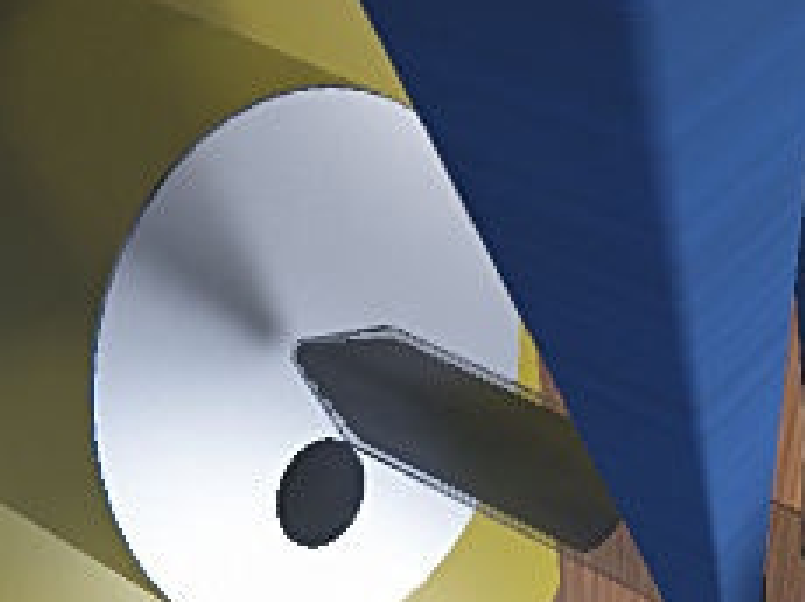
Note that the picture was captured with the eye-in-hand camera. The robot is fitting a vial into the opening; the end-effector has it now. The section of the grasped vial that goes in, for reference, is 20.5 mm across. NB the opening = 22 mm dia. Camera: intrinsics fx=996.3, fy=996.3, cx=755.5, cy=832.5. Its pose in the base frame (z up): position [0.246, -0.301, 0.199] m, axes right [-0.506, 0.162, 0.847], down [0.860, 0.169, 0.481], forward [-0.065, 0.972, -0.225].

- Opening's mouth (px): (322, 495)
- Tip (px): (303, 354)
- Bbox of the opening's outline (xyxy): [275, 438, 366, 549]
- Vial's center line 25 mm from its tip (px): (411, 406)
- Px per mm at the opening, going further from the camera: 3.9
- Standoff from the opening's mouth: 3.2 mm
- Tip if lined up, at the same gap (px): (335, 501)
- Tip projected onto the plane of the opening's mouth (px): (289, 347)
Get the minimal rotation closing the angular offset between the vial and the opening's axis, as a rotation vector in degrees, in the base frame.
[-3, 0, 0]
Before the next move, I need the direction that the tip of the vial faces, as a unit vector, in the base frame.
[-0.01, 0.06, -1.00]
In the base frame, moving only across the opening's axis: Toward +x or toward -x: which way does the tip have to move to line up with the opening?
+x
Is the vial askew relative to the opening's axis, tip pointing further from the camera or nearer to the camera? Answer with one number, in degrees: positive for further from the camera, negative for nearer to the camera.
+3
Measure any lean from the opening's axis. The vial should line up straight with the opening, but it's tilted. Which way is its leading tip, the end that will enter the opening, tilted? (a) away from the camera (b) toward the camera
a
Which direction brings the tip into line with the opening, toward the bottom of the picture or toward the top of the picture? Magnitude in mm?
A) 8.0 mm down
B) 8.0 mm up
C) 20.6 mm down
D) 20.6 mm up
C
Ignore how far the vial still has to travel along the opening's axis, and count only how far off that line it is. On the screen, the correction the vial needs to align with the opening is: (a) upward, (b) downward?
(b) downward
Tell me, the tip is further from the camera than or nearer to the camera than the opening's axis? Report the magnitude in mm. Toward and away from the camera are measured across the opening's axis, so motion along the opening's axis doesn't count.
Nearer, 20.0 mm
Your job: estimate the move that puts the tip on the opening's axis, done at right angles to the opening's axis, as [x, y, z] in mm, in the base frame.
[15.7, 24.1, 0.0]
